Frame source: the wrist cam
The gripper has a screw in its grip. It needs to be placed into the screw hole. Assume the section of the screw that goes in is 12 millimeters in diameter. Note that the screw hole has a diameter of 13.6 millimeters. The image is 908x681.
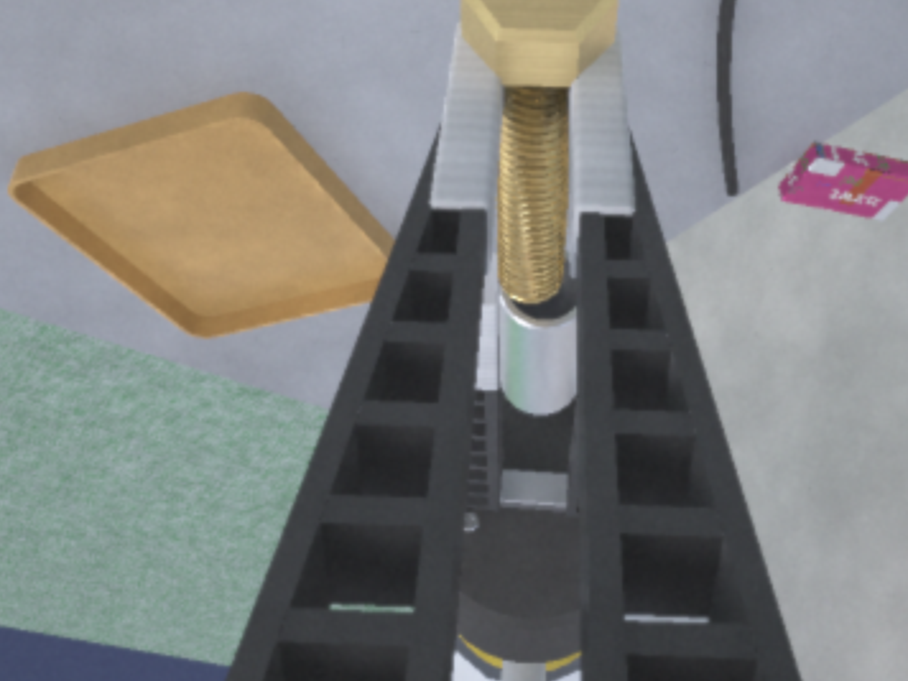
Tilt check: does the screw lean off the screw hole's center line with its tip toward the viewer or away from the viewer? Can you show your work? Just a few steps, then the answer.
If it were straight, the screw would be seen about 27° from end-on
It's seen about 35° from end-on
Its back end leans 35 - 27 = 8° away from the viewer, so its tip points toward the viewer
So: Toward
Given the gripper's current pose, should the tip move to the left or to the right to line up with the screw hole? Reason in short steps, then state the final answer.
Tip at (530, 275), screw hole at (545, 285)
Gap along the axis ≈ 3.3 mm
Pushed straight in, it lands at (530, 284)
Its miss has a component of 15.2 px to the left
Scale that way ≈ 5.55 px/mm
Offset = 15.2 / 5.55 = 2.7 mm
So: Right
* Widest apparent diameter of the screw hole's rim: 75 px
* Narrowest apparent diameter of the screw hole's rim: 68 px
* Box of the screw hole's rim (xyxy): [507, 252, 582, 320]
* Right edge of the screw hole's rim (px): (582, 287)
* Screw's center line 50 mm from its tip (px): (536, 79)
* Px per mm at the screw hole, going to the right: 5.6
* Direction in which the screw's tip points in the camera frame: [-0.02, 0.70, 0.72]
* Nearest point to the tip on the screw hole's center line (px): (545, 277)
